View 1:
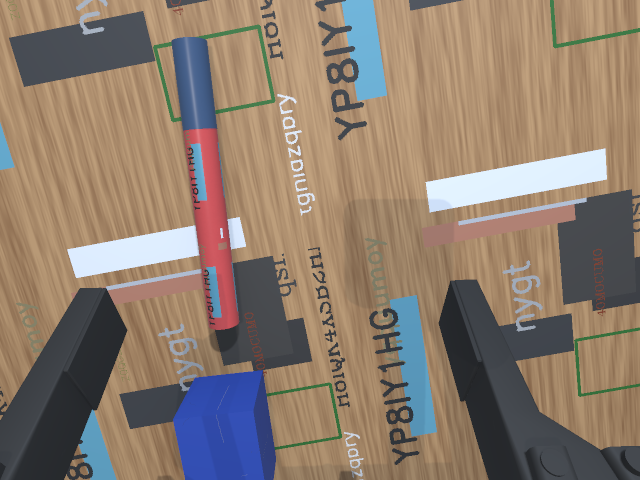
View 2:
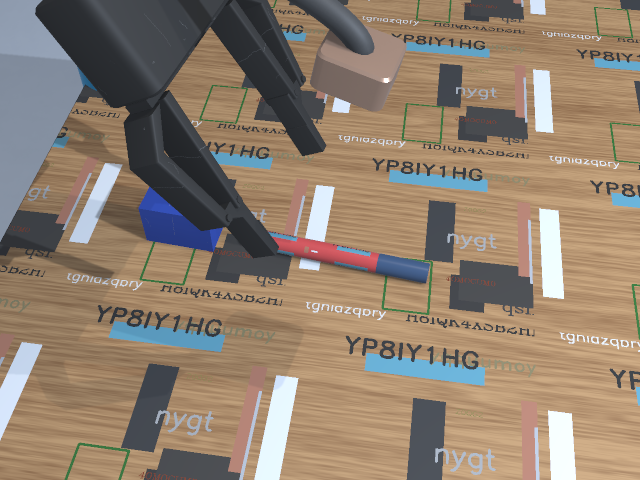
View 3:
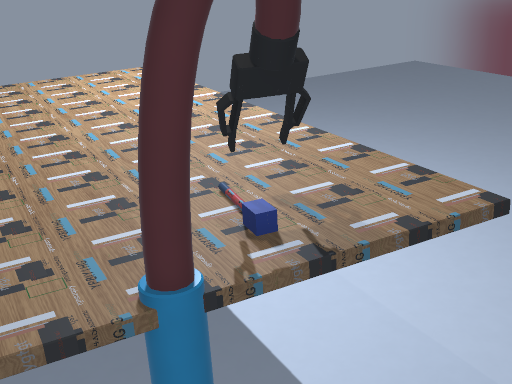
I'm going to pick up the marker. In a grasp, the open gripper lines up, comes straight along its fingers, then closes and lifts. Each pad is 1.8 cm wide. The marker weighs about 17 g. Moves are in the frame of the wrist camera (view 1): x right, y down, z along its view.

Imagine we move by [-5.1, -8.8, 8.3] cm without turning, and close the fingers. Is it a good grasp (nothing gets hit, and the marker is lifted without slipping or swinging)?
Yes

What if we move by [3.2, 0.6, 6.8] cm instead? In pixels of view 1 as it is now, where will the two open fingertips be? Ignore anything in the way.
[264, 299] and [471, 294]

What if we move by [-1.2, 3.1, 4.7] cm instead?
[144, 370] and [377, 364]
